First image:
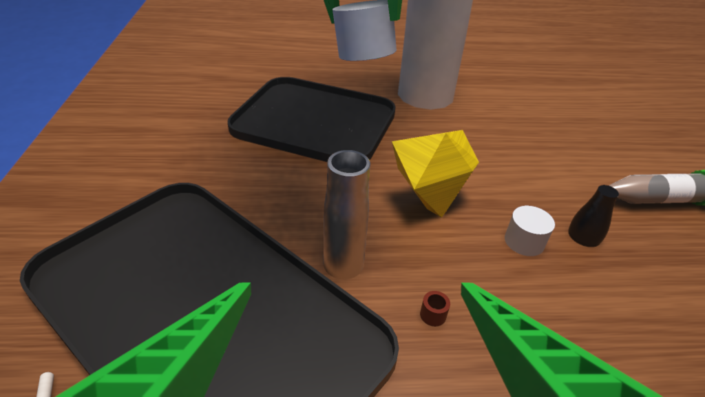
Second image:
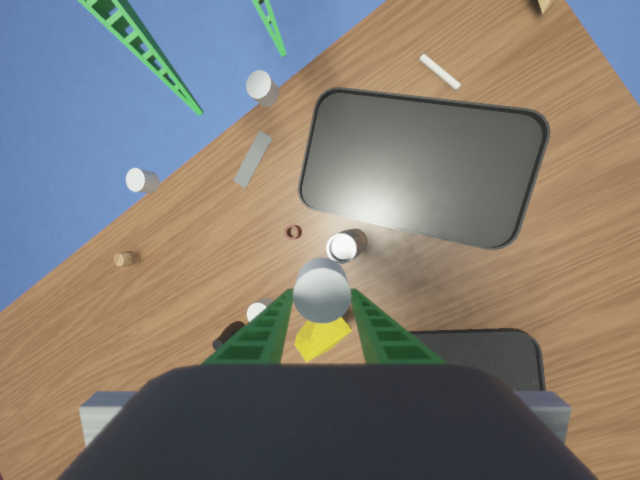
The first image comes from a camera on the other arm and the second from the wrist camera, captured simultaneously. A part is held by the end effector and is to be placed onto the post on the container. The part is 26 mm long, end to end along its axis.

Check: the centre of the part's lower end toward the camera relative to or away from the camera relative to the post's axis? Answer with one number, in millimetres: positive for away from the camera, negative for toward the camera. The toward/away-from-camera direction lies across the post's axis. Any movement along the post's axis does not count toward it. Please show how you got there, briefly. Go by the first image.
Leading end at [367, 53], post at [348, 162]
Gap along the axis ≈ 68.0 mm
Pushed straight on, it lands at [360, 150]
Its miss has a component of 12.1 px away from the camera
Scale that way ≈ 0.9 px/mm
Offset = 12.1 / 0.9 = 13.4 mm
Final answer: 13.4
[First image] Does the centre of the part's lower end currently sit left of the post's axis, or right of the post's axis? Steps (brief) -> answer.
Leading end at [367, 53], post at [348, 162]
Gap along the axis ≈ 68.0 mm
Pushed straight on, it lands at [360, 150]
Its miss has a component of 11.1 px right
Scale that way ≈ 1.52 px/mm
Offset = 11.1 / 1.52 = 7.3 mm
Final answer: right
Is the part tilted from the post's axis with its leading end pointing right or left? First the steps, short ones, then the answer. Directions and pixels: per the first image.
Leading end at [367, 53]
20 mm back along its center line: [363, 16]
If it were straight, that would be at [370, 18]
The difference has a component of 6.5 px left
At about 1.82 px/mm, that's 6.5 / 1.82 = 3.6 mm
Its tail end leans asin(3.6 / 20) = 10° that way, so its leading end points right
Final answer: right
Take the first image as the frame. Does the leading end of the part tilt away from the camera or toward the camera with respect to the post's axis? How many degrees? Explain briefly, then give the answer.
Leading end at [367, 53]
20 mm back along its center line: [363, 16]
If it were straight, that would be at [370, 18]
The difference has a component of 2.7 px away from the camera
At about 0.66 px/mm, that's 2.7 / 0.66 = 4.1 mm
Its tail end leans asin(4.1 / 20) = 12° that way, so its leading end points toward the camera
Final answer: toward, 12°
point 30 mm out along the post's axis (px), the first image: [351, 122]
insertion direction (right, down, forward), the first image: [-0.05, 0.75, 0.66]
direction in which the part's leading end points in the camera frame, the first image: [0.12, 0.87, 0.48]
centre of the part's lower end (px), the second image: [321, 281]
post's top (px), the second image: [341, 248]
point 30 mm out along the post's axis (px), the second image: [334, 252]
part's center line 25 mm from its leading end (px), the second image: [322, 295]
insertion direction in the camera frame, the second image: [0.25, -0.07, 0.97]
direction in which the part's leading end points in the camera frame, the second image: [0.00, -0.18, 0.98]
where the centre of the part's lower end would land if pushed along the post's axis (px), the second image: [340, 265]
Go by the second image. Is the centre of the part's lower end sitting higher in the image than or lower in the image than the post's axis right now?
lower
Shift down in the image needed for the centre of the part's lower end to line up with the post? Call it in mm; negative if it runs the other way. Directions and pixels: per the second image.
-15.3
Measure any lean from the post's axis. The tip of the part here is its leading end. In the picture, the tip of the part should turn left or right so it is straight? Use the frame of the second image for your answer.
right
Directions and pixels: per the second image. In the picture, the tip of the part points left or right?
left
